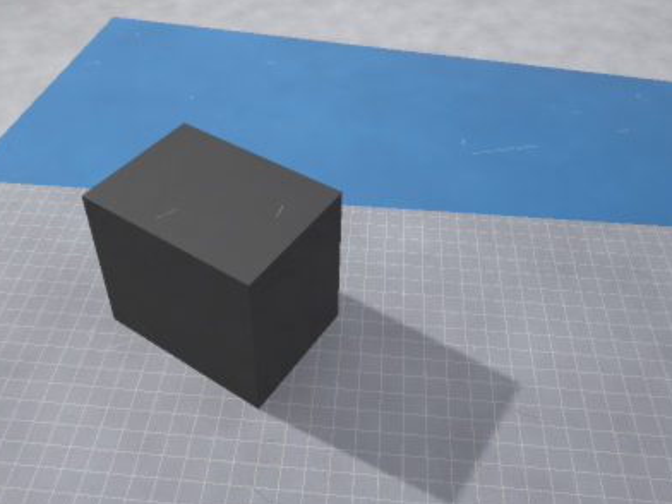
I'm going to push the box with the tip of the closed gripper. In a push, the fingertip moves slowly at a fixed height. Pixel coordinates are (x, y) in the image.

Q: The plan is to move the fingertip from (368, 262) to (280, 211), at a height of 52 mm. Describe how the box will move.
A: It slides, and turns counterclockwise by about 25° (seen from above).
